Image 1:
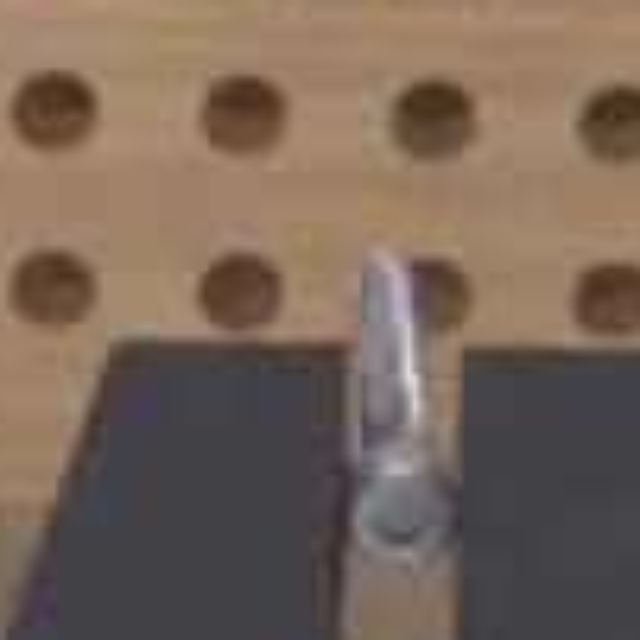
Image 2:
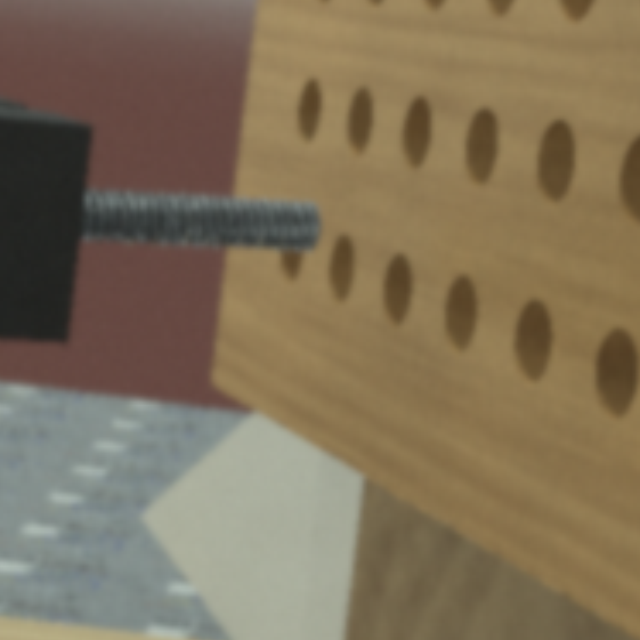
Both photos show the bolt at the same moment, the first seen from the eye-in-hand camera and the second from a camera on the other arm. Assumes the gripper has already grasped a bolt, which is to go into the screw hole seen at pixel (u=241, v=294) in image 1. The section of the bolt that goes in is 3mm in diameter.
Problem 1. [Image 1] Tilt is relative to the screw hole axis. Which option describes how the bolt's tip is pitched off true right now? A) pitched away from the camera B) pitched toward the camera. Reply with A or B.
B
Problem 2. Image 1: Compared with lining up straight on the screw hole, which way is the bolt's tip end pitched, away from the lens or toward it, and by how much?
Toward the lens, 2°
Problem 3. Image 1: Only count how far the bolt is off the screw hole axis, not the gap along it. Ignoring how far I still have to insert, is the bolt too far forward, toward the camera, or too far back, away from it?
It's too far forward.
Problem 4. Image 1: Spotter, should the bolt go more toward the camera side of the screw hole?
No
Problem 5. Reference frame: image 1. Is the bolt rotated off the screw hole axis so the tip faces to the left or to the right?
Left
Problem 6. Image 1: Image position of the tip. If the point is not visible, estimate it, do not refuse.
(382, 282)
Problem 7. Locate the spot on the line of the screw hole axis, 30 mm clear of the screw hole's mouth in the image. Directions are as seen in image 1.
(195, 621)
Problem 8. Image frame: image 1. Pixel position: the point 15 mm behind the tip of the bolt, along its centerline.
(395, 444)
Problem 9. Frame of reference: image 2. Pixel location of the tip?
(312, 227)
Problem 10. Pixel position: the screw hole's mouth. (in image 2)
(341, 269)
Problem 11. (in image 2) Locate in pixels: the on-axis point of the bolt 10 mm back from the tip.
(148, 218)
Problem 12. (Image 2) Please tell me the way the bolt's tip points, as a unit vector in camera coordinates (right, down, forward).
[0.90, 0.06, 0.44]
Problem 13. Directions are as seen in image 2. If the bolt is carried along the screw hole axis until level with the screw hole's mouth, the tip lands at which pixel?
(389, 234)
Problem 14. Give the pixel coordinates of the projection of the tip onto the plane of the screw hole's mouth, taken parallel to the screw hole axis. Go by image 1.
(384, 240)
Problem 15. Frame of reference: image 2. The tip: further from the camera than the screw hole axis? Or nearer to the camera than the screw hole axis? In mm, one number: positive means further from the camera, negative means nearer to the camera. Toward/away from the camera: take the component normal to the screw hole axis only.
-7
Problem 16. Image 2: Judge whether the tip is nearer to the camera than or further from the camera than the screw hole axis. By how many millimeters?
7 mm nearer
